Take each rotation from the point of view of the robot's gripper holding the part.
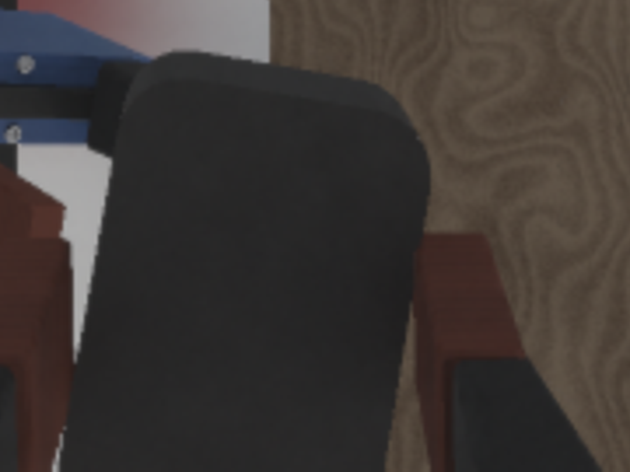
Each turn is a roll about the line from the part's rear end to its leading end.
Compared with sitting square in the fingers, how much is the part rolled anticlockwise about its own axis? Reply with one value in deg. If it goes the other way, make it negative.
-11

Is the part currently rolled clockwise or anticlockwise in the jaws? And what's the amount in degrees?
clockwise, 11°
